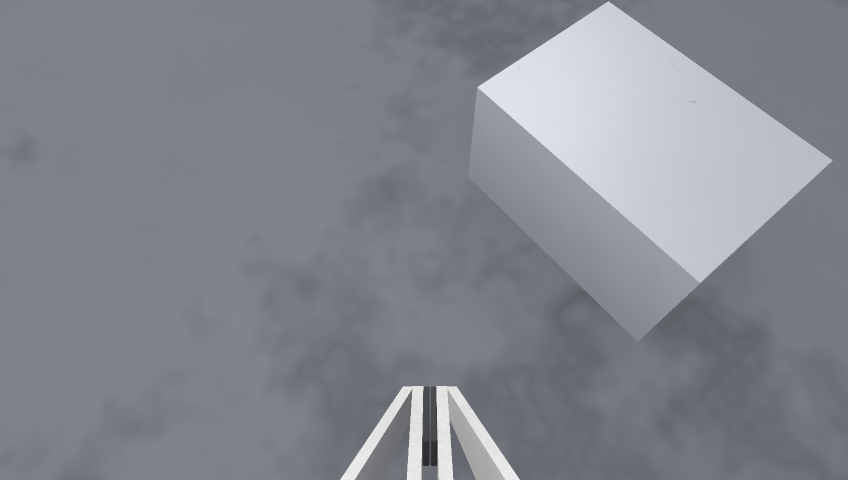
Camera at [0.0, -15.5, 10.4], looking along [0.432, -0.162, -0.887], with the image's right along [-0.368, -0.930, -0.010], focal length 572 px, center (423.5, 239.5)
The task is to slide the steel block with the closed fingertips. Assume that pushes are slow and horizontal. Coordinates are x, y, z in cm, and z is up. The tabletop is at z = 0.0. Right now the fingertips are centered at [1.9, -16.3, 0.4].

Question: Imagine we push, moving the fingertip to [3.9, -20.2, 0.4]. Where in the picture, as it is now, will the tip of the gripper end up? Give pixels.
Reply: [579, 227]

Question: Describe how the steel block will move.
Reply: It slides along with almost no turn.
